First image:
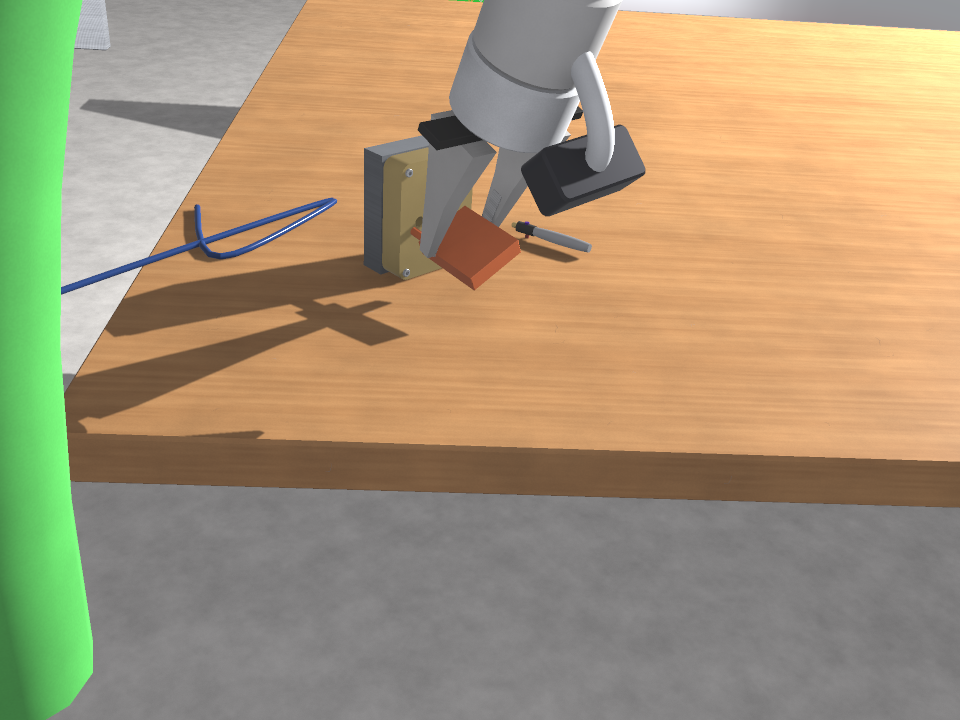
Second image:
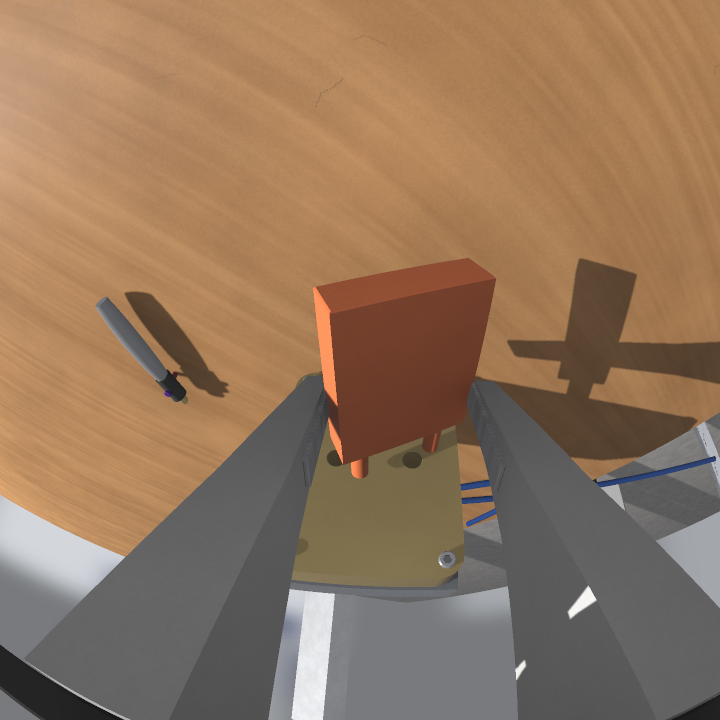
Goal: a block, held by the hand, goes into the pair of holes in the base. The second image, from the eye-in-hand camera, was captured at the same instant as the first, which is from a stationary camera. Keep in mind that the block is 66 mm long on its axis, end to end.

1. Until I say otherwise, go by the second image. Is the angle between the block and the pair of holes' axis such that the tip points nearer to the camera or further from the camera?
nearer

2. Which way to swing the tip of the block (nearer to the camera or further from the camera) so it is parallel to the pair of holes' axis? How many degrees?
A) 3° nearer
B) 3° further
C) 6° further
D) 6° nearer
C

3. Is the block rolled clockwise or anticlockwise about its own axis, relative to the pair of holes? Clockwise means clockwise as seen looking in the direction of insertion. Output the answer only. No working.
anticlockwise

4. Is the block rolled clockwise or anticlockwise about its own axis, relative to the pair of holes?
anticlockwise

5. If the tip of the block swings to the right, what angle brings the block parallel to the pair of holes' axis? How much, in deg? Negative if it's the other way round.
1

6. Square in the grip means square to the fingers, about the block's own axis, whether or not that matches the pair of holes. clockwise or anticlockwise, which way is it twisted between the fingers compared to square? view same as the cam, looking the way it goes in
anticlockwise

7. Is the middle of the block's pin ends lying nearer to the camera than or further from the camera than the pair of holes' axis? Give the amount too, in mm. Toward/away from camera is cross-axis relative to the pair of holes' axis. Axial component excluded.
1 mm nearer

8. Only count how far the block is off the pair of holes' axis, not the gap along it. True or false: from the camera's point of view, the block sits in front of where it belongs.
True
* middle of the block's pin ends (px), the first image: (428, 219)
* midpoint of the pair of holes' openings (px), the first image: (434, 217)
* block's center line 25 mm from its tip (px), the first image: (452, 235)
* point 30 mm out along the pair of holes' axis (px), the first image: (465, 232)
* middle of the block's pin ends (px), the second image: (396, 459)
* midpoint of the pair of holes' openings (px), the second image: (374, 458)
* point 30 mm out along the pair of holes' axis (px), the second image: (372, 406)
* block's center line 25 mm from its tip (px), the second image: (400, 409)
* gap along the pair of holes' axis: 2 mm
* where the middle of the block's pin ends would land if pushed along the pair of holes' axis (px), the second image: (395, 462)
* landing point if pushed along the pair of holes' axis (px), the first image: (426, 218)
